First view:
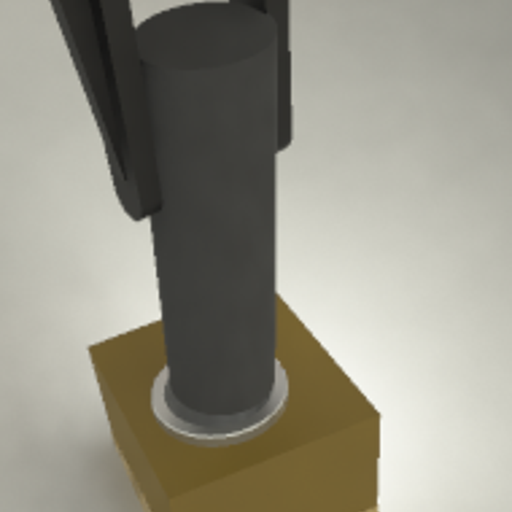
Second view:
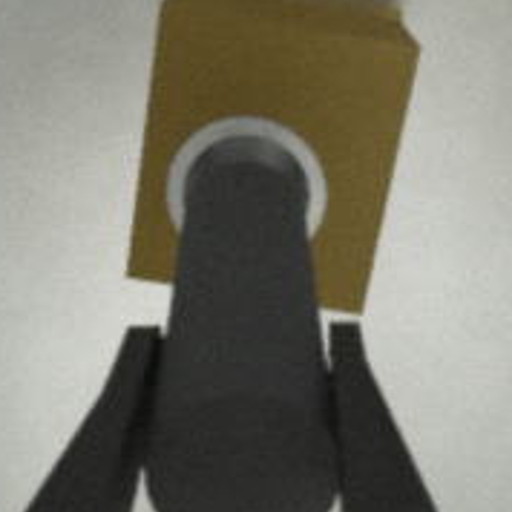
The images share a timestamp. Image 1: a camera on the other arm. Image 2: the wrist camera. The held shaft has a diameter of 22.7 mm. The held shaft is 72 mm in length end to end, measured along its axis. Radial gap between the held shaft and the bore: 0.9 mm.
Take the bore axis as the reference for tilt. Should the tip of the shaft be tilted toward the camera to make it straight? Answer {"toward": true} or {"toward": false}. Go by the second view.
{"toward": false}
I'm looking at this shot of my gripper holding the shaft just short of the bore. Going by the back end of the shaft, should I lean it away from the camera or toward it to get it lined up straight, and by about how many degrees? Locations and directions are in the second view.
Toward the camera, 3°
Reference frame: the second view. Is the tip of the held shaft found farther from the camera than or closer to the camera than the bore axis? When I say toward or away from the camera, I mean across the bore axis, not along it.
Farther
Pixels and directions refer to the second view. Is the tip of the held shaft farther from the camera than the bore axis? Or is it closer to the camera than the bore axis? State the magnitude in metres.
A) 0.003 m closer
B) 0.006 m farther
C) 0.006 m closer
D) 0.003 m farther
D
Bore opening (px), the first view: (218, 387)
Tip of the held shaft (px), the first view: (222, 377)
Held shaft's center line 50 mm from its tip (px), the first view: (210, 166)
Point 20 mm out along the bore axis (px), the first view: (207, 315)
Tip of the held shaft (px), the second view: (244, 217)
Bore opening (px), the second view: (246, 196)
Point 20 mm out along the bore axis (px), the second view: (241, 235)
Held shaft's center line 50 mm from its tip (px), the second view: (244, 368)
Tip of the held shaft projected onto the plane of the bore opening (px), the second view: (246, 209)
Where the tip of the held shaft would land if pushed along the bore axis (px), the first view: (224, 393)
